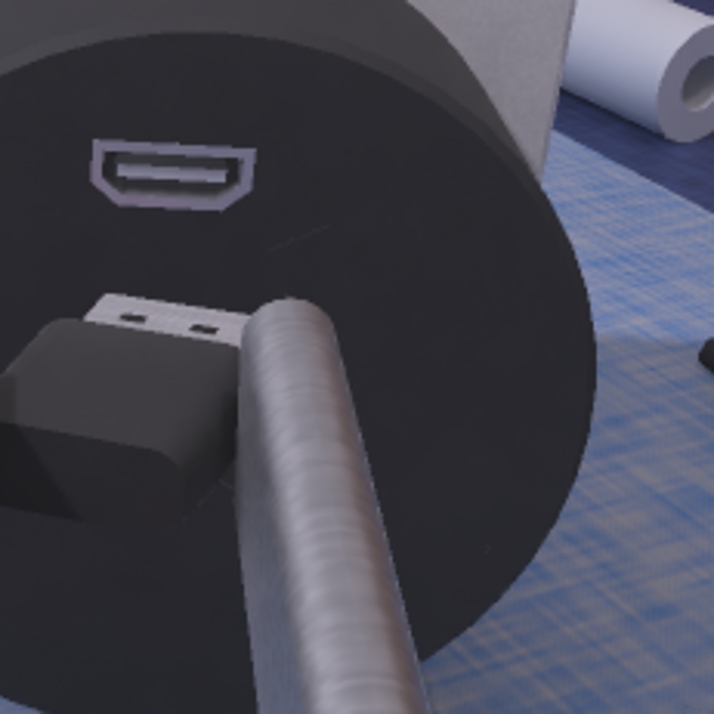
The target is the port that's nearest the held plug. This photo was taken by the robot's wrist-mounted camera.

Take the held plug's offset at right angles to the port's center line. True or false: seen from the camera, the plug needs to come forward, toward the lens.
True

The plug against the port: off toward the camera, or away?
away

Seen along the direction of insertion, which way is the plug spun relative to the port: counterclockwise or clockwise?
It's spun counterclockwise.

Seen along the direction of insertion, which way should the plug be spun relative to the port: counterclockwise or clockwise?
It should be spun clockwise.

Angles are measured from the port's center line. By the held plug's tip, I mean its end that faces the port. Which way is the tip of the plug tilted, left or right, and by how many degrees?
Right, 20 degrees

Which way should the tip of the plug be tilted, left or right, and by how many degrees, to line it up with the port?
Left, 20 degrees

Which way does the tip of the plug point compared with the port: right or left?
Right

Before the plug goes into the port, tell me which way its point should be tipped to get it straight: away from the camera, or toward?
Toward

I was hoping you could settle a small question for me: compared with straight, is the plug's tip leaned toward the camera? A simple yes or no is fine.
No

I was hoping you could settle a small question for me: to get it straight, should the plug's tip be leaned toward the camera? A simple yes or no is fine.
Yes
